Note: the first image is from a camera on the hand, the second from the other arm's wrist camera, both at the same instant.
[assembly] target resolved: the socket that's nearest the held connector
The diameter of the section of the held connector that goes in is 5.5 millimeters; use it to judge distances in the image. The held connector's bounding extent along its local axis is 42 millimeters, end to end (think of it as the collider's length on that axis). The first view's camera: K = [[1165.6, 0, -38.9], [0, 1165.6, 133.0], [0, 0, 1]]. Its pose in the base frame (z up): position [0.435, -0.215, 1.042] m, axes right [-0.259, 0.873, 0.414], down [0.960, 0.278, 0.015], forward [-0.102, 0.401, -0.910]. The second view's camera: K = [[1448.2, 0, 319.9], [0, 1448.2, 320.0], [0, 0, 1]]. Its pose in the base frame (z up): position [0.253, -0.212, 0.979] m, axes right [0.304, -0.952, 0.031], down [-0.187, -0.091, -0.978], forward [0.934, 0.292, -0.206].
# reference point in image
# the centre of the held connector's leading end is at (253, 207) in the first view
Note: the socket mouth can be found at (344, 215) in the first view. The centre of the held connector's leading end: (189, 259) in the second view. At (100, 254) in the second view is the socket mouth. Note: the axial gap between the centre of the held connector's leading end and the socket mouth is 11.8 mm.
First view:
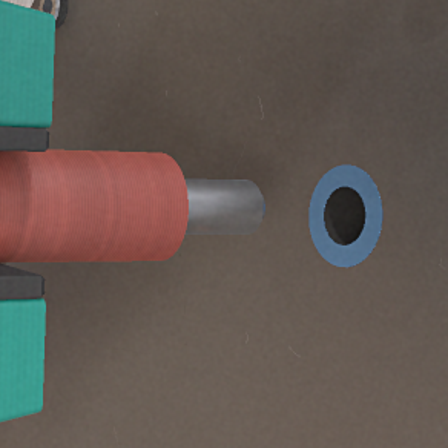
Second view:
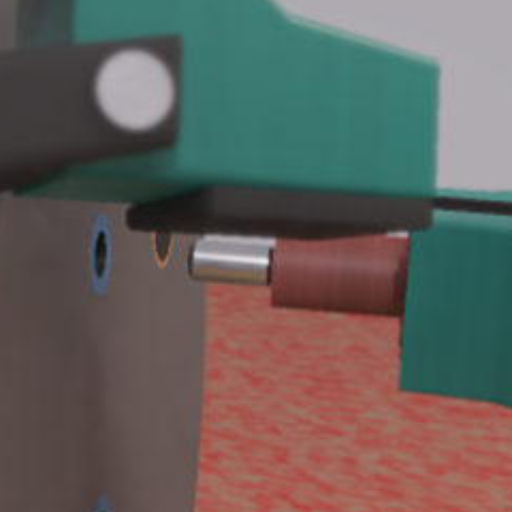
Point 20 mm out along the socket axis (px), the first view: (186, 205)
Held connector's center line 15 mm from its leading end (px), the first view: (122, 206)
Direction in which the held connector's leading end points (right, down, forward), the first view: [0.93, 0.03, 0.37]
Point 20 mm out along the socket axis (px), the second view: (253, 262)
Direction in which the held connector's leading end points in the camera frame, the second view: [-1.00, -0.08, 0.04]
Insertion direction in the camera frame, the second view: [-0.99, -0.05, 0.10]
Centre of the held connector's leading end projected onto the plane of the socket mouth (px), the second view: (100, 255)
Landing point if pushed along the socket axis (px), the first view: (344, 213)

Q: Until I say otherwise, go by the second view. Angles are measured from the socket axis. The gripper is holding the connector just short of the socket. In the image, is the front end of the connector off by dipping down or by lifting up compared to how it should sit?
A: up

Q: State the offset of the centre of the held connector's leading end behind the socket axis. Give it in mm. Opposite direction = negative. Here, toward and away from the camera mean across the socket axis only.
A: -0.2

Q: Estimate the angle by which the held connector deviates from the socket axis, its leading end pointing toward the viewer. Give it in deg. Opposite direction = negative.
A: 3

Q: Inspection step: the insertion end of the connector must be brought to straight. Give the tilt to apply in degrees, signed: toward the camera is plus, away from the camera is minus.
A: -3°
